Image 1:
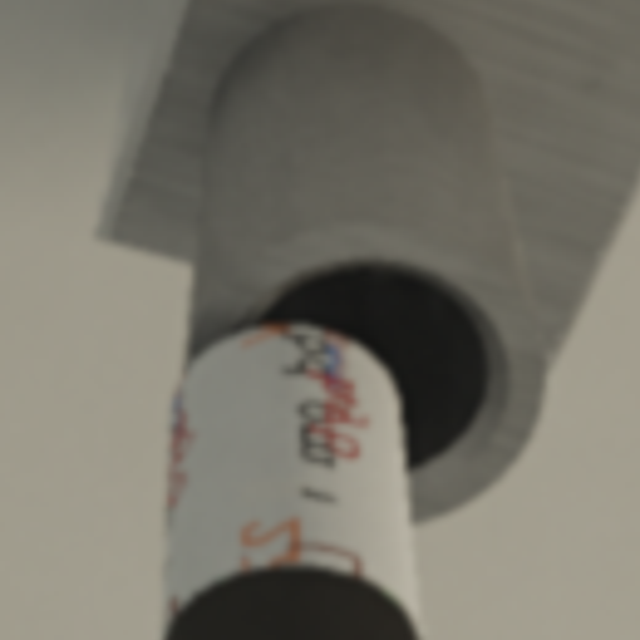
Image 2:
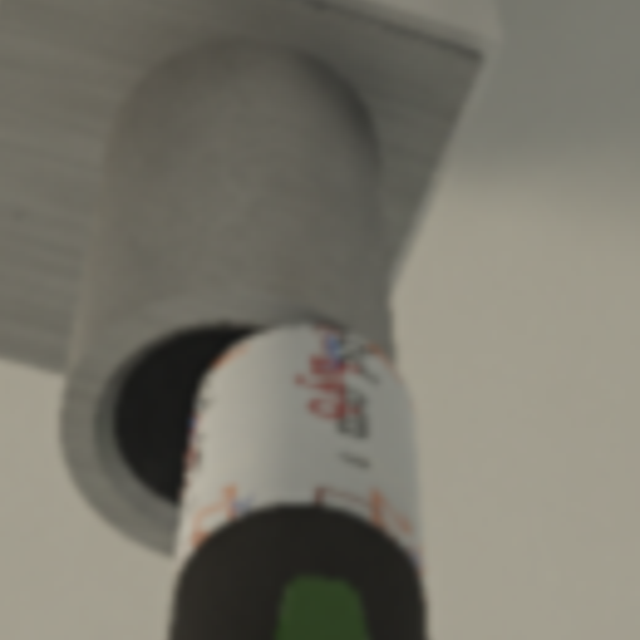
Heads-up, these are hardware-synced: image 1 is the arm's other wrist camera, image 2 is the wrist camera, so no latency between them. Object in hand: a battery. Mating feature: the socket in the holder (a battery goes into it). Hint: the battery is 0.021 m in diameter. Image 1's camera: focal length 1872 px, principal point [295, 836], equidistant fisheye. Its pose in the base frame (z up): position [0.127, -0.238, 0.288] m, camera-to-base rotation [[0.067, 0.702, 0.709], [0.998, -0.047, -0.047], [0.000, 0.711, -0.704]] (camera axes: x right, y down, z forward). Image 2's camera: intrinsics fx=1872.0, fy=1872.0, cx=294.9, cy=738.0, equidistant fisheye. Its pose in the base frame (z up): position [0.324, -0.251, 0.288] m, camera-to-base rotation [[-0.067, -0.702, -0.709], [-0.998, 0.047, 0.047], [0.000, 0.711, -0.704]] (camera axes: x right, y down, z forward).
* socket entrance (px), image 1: [364, 386]
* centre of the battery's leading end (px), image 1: [284, 416]
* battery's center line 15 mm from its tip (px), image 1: [287, 524]
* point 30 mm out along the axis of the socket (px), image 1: [375, 584]
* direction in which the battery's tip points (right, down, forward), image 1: [-0.02, -0.78, 0.63]
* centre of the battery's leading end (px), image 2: [305, 421]
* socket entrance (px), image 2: [229, 436]
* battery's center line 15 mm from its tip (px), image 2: [303, 504]
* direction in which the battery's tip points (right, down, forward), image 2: [0.02, -0.63, 0.77]
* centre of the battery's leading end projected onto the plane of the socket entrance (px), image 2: [305, 414]
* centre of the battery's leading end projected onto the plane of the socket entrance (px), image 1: [284, 409]

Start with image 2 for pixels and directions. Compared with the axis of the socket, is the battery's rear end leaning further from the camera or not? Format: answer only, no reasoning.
no

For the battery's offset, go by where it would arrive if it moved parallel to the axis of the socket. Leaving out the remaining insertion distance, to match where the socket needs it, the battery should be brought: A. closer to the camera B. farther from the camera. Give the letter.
B

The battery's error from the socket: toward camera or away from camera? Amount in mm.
Toward camera, 3 mm.

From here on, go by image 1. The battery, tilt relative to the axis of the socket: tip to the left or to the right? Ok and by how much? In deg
1.0° left

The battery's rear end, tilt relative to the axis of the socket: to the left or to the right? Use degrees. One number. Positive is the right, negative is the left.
1.0
